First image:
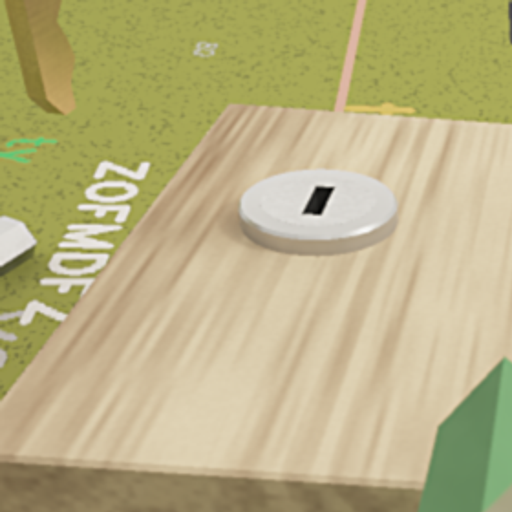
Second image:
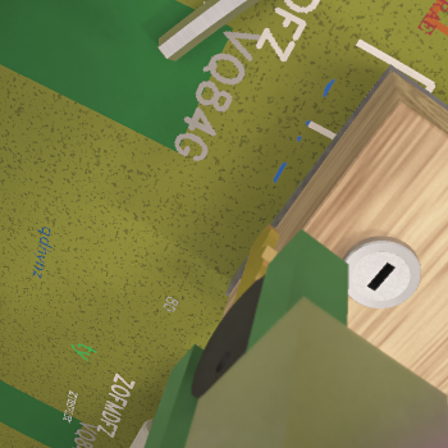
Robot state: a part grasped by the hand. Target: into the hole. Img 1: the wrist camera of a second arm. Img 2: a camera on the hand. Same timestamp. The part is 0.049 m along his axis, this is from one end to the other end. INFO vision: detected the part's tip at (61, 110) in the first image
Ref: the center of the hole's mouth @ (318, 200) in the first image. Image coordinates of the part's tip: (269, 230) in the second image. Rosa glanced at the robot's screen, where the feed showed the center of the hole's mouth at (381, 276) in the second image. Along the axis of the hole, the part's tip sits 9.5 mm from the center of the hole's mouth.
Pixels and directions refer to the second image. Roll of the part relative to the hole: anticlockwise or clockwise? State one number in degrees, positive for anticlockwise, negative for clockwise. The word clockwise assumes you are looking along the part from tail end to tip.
-6
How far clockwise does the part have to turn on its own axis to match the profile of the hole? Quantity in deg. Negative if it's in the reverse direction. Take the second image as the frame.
-6
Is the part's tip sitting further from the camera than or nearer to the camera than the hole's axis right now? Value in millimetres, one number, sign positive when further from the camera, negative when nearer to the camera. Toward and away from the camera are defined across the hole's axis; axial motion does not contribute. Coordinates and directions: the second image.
-15.5
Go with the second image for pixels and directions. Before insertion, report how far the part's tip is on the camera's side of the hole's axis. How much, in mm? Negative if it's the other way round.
15.5
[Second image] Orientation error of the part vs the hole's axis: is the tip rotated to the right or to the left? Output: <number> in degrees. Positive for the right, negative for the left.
0
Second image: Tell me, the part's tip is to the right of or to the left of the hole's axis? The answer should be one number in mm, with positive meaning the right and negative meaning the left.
-26.8
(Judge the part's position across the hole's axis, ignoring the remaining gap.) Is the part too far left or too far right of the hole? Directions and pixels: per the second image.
left
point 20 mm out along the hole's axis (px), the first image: (305, 43)
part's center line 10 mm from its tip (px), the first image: (42, 27)
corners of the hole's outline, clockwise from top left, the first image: (315, 185), (335, 187), (321, 216), (300, 214)
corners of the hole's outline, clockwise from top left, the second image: (387, 262), (395, 267), (375, 291), (366, 286)
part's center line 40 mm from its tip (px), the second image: (236, 349)
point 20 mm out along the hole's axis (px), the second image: (384, 326)
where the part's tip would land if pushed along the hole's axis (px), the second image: (274, 211)
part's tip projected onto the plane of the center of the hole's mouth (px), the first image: (77, 181)
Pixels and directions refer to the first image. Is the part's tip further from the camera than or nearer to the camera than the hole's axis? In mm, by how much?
further, 11.1 mm
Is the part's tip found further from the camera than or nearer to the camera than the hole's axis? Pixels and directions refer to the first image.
further
